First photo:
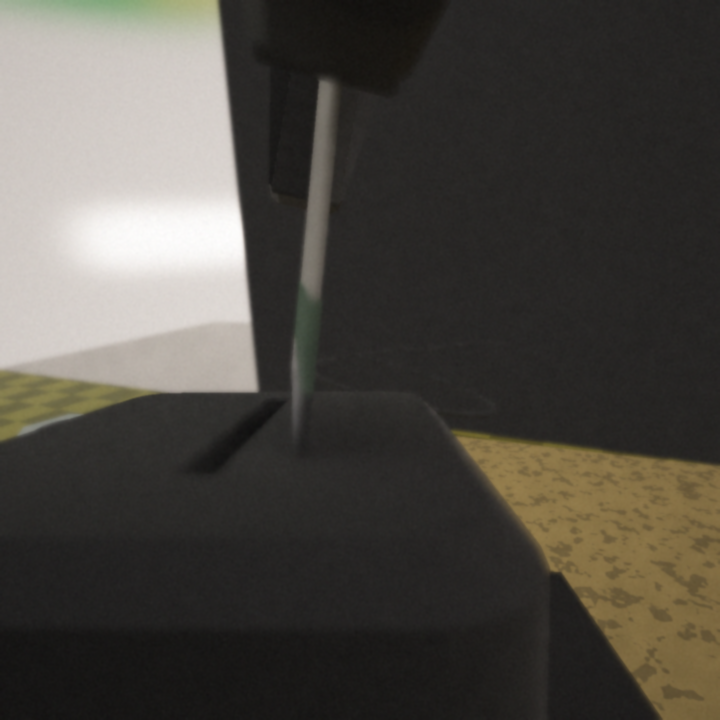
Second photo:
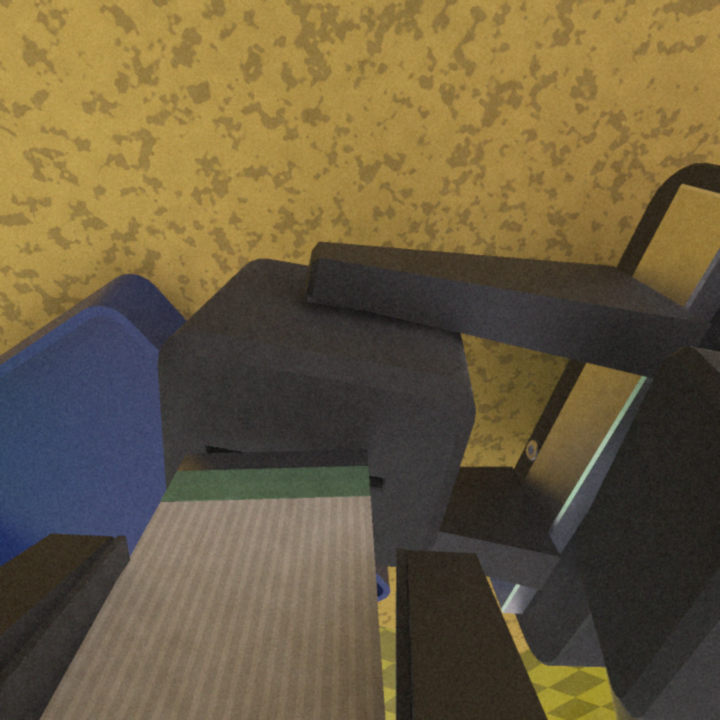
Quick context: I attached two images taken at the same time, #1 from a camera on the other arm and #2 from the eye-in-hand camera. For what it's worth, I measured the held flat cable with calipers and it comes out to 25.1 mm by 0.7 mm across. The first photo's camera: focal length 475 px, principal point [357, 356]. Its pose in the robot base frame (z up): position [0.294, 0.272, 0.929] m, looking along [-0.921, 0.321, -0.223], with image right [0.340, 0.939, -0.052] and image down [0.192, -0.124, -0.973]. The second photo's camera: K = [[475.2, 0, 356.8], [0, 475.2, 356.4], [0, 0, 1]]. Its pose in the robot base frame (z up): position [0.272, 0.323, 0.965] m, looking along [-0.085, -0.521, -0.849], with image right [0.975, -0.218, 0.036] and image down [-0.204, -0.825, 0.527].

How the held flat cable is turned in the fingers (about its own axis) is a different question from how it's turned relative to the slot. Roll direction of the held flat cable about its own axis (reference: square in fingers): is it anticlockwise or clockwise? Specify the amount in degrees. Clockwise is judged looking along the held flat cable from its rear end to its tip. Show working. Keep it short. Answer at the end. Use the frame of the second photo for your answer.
Across its tip, its midline runs from [189, 456] to [364, 451]
Square in the fingers, that would run from [189, 455] to [364, 451]
So it's rolled about 0°
=> 0 deg
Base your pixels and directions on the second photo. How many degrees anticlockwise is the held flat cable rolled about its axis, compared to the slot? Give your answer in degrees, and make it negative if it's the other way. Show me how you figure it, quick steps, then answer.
Across its tip, its midline runs from [189, 456] to [364, 451]
Matched to the slot, that would run from [188, 443] to [363, 463]
So it's rolled about 10° anticlockwise
=> 10
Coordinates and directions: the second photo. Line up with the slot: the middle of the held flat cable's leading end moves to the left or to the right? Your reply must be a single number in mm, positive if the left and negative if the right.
-2.9
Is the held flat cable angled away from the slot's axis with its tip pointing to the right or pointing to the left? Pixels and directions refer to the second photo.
left
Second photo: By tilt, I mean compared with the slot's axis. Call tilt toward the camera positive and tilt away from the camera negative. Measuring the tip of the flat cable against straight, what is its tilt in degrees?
-8°
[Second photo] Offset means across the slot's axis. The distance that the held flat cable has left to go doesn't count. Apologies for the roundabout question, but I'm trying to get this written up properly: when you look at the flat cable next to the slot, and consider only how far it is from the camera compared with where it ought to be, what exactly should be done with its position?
Move it farther from the camera
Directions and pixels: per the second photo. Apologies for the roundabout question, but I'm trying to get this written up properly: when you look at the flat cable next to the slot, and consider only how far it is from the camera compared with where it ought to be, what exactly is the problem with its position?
It's too close to the camera
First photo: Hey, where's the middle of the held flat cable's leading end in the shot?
[296, 398]
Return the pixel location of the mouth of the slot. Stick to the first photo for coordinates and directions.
[249, 423]
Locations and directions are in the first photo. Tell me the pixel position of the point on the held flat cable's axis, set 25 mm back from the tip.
[325, 100]
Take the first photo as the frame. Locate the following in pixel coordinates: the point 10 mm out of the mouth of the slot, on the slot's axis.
[246, 306]
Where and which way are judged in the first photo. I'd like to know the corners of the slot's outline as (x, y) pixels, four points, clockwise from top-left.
[176, 472], [269, 398], [287, 398], [211, 472]
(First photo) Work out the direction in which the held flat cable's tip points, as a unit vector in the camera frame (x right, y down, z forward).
[-0.12, 0.98, 0.18]
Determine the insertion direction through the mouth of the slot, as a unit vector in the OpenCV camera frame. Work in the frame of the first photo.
[0.01, 1.00, 0.08]
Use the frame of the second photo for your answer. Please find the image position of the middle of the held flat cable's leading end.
[277, 453]
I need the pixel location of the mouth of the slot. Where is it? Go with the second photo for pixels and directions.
[293, 468]
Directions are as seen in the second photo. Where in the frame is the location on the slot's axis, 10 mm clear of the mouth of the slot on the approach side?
[276, 521]
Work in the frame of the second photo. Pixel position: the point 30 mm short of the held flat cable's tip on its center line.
[226, 662]
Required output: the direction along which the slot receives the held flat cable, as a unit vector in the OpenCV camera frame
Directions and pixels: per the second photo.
[0.11, -0.47, 0.88]
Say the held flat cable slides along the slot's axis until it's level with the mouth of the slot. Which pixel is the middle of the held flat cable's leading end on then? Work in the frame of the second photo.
[280, 445]
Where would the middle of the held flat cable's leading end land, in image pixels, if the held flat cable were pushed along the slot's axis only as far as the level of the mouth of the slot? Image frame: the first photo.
[297, 418]
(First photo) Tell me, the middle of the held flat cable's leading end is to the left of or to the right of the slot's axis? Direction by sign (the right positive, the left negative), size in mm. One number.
4.1
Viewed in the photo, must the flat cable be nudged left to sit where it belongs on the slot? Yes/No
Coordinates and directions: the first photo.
Yes
